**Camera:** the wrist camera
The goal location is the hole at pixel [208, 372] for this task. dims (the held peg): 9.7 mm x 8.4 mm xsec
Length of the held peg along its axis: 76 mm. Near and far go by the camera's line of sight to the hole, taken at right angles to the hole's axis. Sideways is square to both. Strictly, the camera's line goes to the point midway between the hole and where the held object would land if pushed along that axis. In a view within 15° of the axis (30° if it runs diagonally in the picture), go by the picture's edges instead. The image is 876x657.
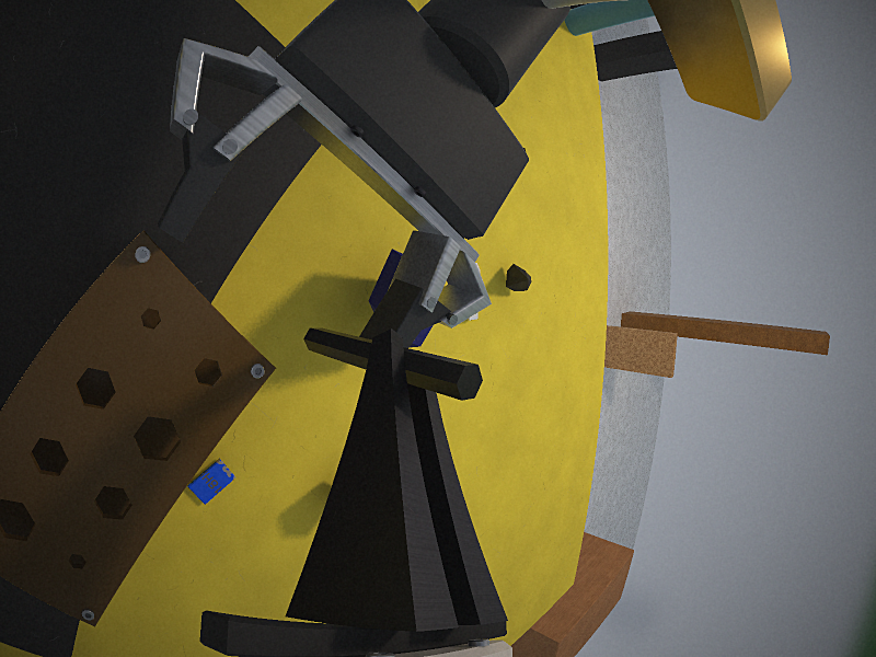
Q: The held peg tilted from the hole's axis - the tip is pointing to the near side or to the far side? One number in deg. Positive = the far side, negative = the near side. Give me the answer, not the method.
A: -1
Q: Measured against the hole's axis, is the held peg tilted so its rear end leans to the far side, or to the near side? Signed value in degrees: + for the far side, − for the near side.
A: 1
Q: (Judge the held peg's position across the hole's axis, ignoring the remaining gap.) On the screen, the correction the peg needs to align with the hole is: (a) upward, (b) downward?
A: (b) downward
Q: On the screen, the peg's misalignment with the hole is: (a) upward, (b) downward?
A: (a) upward
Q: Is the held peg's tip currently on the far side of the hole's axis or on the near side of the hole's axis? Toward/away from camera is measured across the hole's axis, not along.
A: Far side
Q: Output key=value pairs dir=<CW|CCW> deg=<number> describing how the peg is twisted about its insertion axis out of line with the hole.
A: dir=CCW deg=12
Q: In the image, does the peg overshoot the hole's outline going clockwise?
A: No.
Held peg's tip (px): (314, 338)
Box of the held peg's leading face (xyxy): [304, 327, 325, 350]
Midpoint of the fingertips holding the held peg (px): (403, 346)
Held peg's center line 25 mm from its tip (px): (350, 349)
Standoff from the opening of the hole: 0.3 mm
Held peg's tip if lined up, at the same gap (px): (208, 373)
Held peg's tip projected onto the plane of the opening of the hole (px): (314, 338)
